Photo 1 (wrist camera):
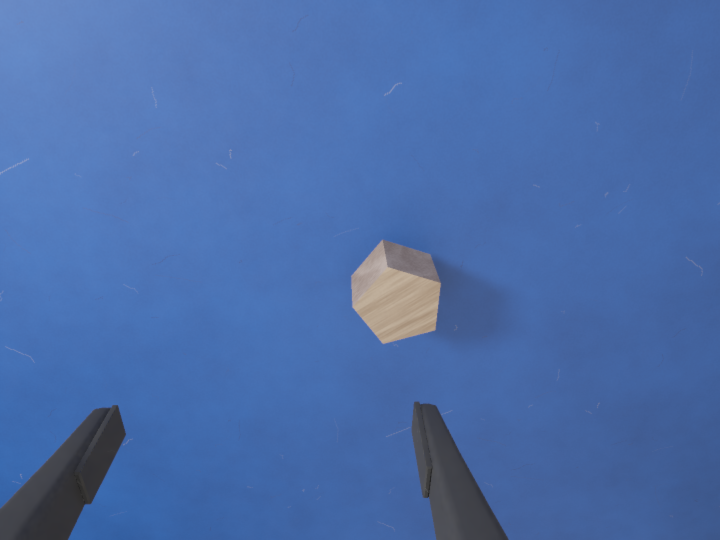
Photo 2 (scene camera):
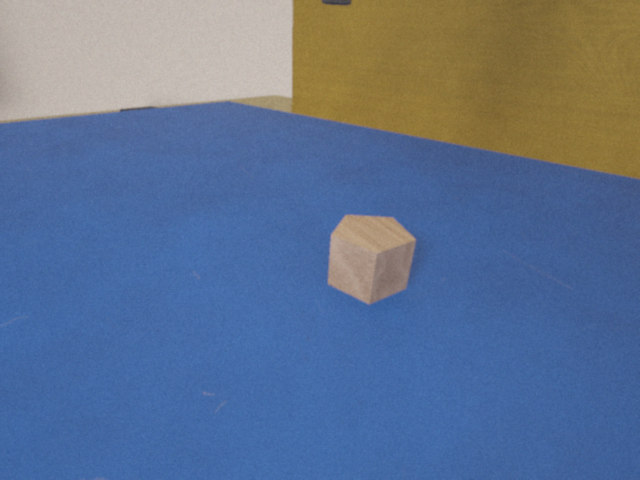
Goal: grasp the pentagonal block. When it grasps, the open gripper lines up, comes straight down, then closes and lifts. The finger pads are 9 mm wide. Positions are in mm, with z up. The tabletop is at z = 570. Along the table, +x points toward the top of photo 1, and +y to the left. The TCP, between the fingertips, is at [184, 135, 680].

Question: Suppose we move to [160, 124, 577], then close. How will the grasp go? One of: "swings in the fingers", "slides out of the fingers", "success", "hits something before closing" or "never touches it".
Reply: hits something before closing

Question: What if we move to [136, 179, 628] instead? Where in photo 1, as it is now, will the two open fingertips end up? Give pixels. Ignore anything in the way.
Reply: [87, 415] and [273, 413]

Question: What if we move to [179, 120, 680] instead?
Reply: [191, 433] and [472, 429]
